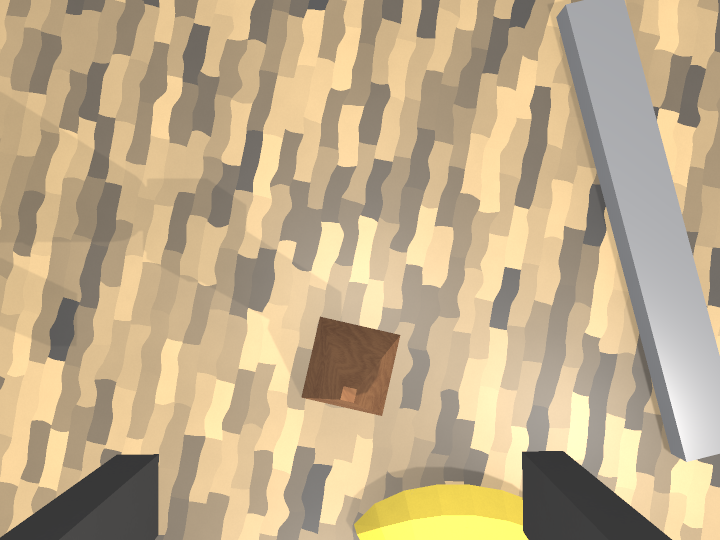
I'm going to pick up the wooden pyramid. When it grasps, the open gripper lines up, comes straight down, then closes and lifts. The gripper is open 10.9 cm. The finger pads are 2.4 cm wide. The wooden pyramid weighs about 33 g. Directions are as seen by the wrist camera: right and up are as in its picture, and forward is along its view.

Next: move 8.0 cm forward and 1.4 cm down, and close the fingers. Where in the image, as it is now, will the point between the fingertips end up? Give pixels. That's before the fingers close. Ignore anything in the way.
[347, 441]

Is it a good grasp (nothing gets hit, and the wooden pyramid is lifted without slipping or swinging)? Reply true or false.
false
